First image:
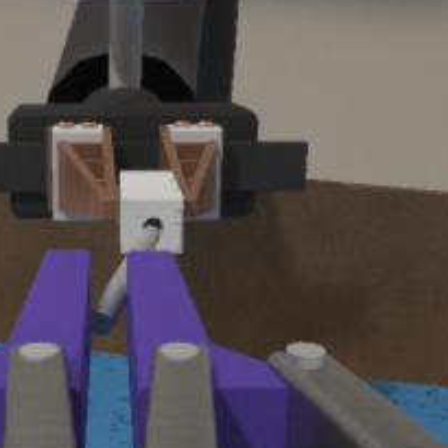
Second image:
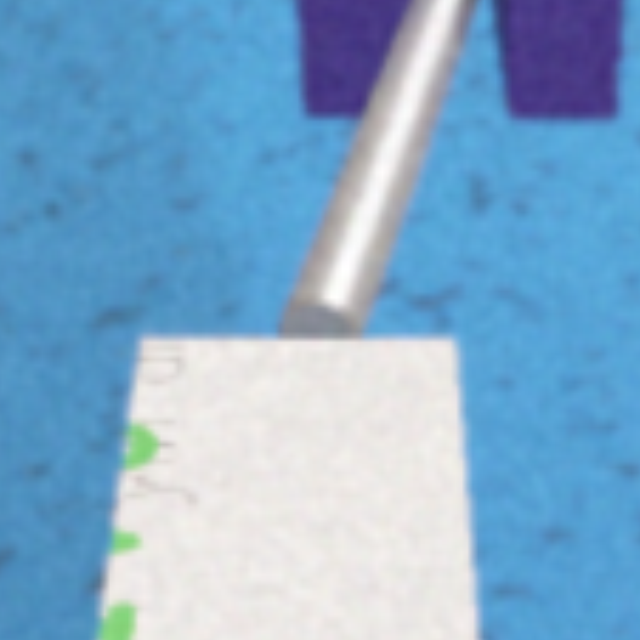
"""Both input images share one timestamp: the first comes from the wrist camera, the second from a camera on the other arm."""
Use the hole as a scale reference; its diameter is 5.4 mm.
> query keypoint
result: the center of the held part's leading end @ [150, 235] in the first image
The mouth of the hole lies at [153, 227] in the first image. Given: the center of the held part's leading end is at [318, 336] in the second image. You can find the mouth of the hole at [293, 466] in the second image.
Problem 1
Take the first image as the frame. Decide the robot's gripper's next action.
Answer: Tilt the held part's tail end 10° right, pivoting on its tip. Shift the held part 1 mm right and 1 mm toward the bottom of the picture. Then guide it straight in.
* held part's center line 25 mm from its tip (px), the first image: [134, 263]
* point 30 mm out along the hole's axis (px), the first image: [160, 259]
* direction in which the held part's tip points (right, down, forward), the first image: [0.18, -0.25, 0.95]
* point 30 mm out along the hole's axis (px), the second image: [303, 191]
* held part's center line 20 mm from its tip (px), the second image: [380, 173]
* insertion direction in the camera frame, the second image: [-0.02, 0.38, -0.92]
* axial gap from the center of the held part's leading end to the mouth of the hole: 11 mm
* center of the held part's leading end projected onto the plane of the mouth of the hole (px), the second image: [316, 453]
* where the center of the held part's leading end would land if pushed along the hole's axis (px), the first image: [148, 224]
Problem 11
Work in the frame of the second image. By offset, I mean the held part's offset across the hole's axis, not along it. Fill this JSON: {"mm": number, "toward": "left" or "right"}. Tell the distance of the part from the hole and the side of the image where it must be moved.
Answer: {"mm": 1, "toward": "left"}
